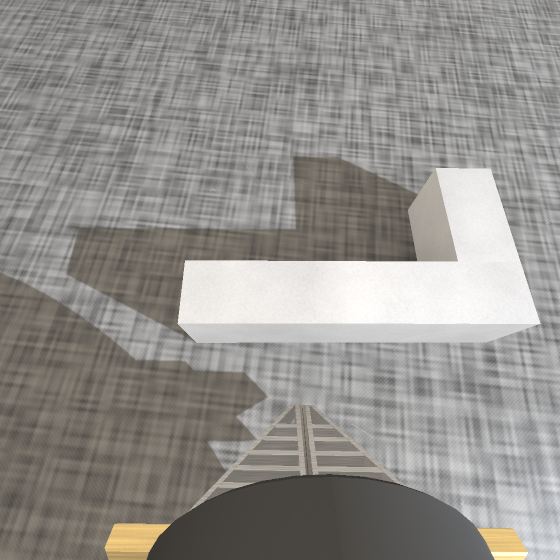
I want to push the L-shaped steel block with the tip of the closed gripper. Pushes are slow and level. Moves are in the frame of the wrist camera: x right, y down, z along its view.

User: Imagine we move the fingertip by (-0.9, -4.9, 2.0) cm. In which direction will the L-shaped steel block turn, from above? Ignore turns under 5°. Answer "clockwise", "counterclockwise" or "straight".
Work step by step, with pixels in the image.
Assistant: The push goes from (301, 411) to (278, 286).
In the image, it goes mostly up.
The center of mass is at (378, 284). Projected to the push's height, it's at (375, 288).
The push's line passes left of the center of mass.
Pushing up, left of the center of mass, turns it clockwise.
Answer: clockwise
